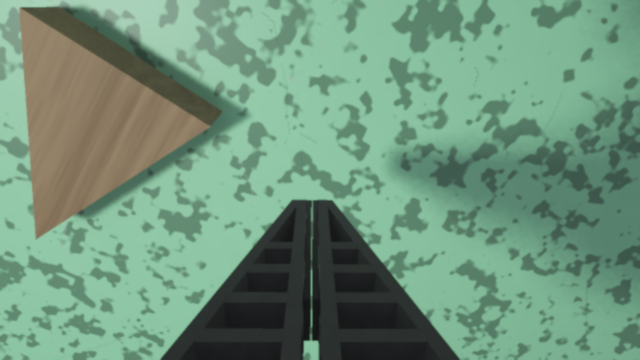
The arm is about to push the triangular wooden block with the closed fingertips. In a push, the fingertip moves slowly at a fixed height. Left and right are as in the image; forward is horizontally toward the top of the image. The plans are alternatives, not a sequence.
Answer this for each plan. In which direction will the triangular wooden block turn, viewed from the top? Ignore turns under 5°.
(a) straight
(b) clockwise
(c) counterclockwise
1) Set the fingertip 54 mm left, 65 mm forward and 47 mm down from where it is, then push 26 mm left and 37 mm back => c
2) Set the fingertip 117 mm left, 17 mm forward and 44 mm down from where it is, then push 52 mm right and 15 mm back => c
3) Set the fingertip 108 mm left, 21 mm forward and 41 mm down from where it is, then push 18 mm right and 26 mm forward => b
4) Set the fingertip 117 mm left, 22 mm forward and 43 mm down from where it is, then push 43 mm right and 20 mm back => c
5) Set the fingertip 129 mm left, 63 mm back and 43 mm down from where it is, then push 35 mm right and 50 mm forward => a
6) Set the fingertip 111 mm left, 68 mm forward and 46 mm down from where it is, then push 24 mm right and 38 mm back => b
